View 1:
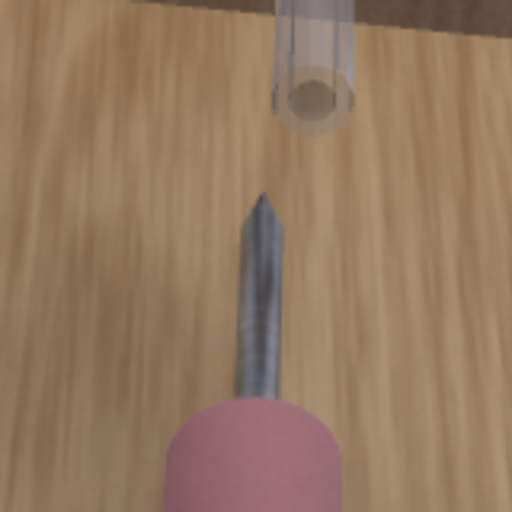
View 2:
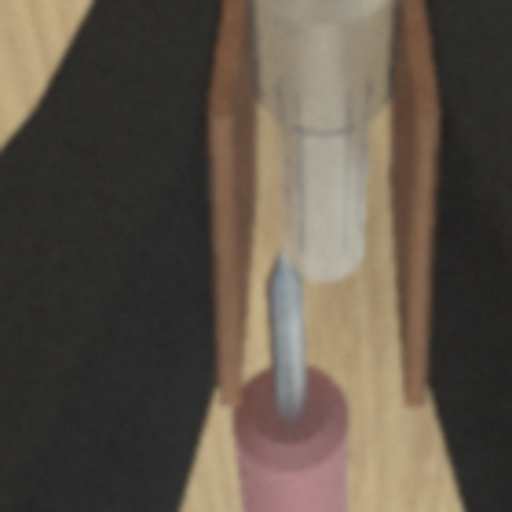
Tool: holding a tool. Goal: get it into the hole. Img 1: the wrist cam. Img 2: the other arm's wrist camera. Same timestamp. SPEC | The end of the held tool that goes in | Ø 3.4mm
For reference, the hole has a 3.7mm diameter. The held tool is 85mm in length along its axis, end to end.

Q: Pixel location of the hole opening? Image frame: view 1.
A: (312, 101)
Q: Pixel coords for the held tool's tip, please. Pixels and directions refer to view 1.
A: (263, 195)
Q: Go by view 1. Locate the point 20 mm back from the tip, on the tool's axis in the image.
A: (257, 357)
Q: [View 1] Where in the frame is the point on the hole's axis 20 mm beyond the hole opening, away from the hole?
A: (308, 268)
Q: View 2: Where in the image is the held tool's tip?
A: (282, 249)
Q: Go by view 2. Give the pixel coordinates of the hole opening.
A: (323, 246)
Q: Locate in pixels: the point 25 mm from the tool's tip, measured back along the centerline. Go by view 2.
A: (289, 384)
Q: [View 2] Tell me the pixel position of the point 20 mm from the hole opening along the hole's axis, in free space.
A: (323, 353)
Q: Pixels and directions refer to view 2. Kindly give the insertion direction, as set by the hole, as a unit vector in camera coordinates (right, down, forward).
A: [0.01, -0.58, -0.82]
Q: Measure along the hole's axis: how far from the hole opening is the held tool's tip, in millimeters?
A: 7.0 mm
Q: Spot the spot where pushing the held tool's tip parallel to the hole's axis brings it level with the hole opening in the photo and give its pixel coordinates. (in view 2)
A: (280, 207)
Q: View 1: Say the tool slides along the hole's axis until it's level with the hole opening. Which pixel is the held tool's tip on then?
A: (265, 139)
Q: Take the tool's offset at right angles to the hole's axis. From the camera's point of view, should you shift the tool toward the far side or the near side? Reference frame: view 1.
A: The near side
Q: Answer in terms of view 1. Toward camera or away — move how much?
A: 3.5 mm toward the camera.
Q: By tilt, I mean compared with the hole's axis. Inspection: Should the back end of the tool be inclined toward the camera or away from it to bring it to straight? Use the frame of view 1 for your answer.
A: The back end should be inclined 3° away from the camera.
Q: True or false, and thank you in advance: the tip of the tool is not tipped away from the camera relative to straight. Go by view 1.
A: False
